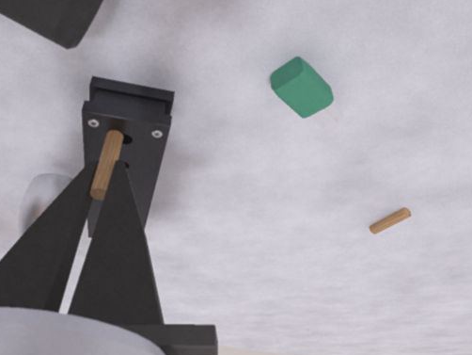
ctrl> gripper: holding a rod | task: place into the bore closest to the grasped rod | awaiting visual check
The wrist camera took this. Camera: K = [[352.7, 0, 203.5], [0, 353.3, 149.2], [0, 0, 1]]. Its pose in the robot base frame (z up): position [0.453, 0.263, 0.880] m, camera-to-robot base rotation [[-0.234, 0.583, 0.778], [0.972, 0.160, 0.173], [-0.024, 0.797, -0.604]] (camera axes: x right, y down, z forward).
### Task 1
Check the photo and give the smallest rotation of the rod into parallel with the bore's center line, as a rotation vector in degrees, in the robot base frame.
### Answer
[0, 8, 0]
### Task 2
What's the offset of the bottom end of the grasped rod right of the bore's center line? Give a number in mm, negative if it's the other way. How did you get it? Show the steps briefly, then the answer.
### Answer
Tip at (114, 136), bore at (124, 139)
Gap along the axis ≈ 0.6 mm
Pushed straight in, it lands at (115, 135)
Its miss has a component of 9.7 px left
Scale that way ≈ 2.19 px/mm
Offset = 9.7 / 2.19 = 4.4 mm
Answer: -4.4
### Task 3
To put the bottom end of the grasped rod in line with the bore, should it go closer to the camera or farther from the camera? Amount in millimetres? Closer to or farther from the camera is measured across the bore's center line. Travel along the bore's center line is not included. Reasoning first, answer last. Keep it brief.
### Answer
Tip at (114, 136), bore at (124, 139)
Gap along the axis ≈ 0.6 mm
Pushed straight in, it lands at (115, 135)
Its miss has a component of 1.9 px closer to the camera
Scale that way ≈ 1.3 px/mm
Offset = 1.9 / 1.3 = 1.5 mm
Answer: Farther, 1.5 mm
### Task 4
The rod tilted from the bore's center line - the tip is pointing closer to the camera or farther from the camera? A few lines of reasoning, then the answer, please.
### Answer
Tip at (114, 136)
30 mm back along its center line: (101, 187)
If it were straight, that would be at (102, 192)
The difference has a component of 4.7 px closer to the camera
At about 1.2 px/mm, that's 4.7 / 1.2 = 3.9 mm
Its rear end leans asin(3.9 / 30) = 7° that way, so its tip points farther from the camera
Answer: Farther
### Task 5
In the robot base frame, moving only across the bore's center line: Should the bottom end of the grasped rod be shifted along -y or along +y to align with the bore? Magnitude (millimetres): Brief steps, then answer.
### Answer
Move right ≈ 4.4 mm, along [0.08, 1.00, 0.00]
Move farther from the camera ≈ 1.5 mm, along [1.00, -0.08, 0.00]
y: 4.4 × 1.0 + 1.5 × -0.08 = 4.3 mm
Answer: +y, 4.3 mm
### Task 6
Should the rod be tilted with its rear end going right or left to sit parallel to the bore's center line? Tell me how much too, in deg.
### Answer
Right, 1°
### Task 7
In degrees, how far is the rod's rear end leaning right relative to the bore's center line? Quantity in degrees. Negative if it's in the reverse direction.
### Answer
-1
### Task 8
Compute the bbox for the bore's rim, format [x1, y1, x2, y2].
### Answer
[115, 133, 132, 144]
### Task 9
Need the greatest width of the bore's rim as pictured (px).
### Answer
17 px
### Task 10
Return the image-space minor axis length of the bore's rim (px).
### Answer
10 px
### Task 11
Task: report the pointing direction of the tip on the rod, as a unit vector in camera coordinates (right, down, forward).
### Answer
[0.00, -0.71, 0.70]
